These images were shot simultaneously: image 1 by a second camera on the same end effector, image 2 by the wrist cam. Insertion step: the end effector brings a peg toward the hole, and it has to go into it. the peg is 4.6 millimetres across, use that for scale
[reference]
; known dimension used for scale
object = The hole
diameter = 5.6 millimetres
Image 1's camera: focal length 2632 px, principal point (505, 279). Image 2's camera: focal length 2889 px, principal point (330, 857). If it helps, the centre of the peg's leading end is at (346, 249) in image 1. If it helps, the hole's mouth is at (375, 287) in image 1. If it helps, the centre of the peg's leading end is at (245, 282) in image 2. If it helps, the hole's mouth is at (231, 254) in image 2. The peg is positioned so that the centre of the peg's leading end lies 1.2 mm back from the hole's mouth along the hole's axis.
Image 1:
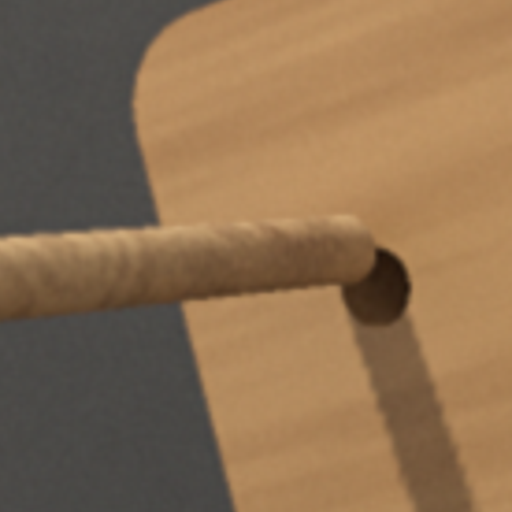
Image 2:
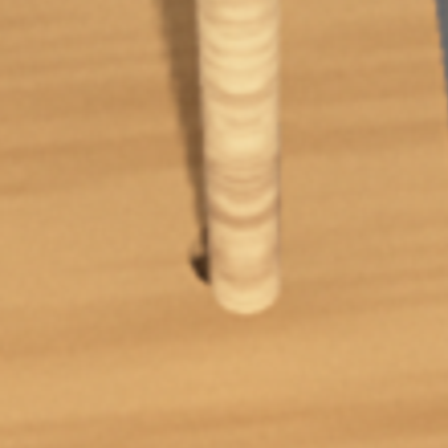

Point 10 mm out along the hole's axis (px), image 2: (222, 170)
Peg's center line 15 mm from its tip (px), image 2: (242, 153)
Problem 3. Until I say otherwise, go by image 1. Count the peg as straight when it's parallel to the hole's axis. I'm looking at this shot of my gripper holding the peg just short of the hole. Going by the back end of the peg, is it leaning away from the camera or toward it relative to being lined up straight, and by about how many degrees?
Away from the camera, 2°
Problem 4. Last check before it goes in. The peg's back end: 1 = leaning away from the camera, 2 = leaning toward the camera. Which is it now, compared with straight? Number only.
1
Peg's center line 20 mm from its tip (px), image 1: (166, 265)
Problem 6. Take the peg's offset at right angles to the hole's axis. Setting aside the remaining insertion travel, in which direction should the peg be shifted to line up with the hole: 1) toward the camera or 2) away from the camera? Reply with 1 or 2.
1
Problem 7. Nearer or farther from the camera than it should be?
farther
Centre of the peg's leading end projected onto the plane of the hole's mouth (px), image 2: (246, 291)
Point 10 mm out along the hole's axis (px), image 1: (296, 295)
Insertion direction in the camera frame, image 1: [0.46, -0.05, 0.88]
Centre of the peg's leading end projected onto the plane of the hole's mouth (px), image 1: (355, 249)
